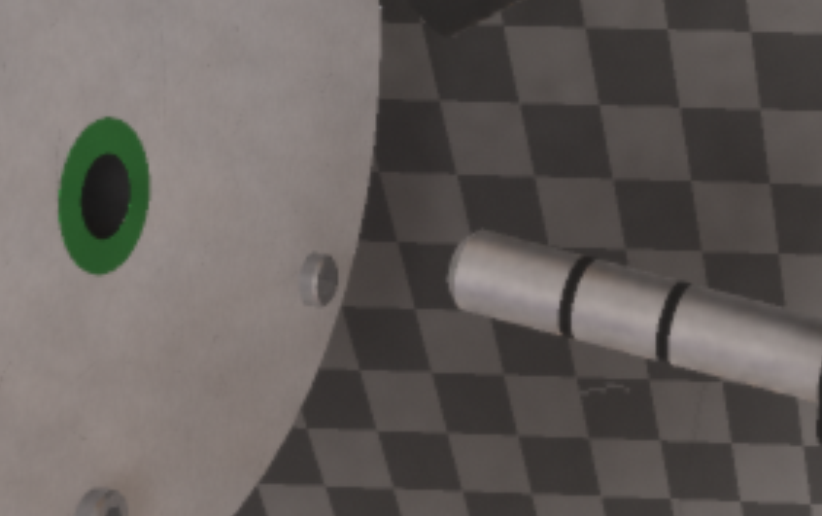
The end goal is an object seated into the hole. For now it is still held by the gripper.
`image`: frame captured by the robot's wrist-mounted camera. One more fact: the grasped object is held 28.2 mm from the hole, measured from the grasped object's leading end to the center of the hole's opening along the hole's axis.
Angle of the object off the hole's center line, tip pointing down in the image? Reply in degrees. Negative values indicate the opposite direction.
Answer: -6
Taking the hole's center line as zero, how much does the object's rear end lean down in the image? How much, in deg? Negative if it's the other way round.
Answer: 6
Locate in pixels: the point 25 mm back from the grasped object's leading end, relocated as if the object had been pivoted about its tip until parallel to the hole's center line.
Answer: (789, 313)
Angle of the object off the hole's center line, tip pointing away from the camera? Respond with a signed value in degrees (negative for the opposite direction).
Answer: 2
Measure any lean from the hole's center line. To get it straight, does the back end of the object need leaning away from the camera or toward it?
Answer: Away from the camera
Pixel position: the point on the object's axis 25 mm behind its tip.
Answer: (779, 349)
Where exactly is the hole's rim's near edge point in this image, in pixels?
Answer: (80, 192)
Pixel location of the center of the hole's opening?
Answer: (105, 196)
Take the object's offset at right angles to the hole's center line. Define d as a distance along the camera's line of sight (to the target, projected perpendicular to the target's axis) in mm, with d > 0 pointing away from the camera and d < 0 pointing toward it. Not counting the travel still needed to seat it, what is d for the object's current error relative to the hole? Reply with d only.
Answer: -1.9
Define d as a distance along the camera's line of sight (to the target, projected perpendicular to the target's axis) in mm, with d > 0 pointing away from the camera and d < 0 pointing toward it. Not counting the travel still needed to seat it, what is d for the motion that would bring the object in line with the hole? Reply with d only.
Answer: 1.9
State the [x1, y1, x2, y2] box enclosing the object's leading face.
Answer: [448, 238, 475, 294]
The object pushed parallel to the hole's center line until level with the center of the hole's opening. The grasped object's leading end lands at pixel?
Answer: (88, 213)
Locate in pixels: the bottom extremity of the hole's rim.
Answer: (100, 239)
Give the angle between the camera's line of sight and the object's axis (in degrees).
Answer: 68 deg
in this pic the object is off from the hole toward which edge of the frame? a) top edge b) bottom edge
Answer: b
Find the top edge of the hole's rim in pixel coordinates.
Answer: (110, 153)
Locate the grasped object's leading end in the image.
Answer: (461, 266)
